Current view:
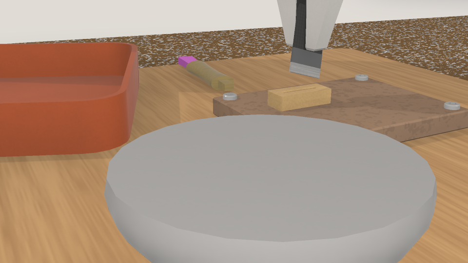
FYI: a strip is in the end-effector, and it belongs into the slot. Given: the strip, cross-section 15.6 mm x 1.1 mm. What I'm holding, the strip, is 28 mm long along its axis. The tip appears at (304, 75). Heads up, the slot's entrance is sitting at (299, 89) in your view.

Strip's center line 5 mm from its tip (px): (305, 63)
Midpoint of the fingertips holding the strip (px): (305, 47)
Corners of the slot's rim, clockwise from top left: (282, 91), (314, 86), (317, 87), (284, 92)
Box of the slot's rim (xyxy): [282, 86, 317, 92]
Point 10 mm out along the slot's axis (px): (300, 66)
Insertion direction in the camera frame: [0.00, 0.94, 0.33]
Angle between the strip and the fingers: 22 degrees
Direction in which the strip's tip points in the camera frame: [-0.13, 0.99, -0.01]
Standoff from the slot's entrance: 6 mm
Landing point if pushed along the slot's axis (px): (303, 89)
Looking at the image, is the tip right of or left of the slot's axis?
Right
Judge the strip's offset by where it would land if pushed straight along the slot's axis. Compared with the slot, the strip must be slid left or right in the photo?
Left
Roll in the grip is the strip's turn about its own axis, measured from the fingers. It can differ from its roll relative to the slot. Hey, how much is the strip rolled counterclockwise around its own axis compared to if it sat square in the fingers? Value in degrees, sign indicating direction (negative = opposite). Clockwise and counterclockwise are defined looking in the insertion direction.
-6
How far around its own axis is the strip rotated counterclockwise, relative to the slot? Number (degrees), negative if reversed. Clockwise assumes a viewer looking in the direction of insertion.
4
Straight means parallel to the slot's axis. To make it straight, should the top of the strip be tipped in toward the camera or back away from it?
It should be tipped 21 degrees in toward the camera.
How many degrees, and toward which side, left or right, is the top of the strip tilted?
5 degrees, right
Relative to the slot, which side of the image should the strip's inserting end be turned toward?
Right
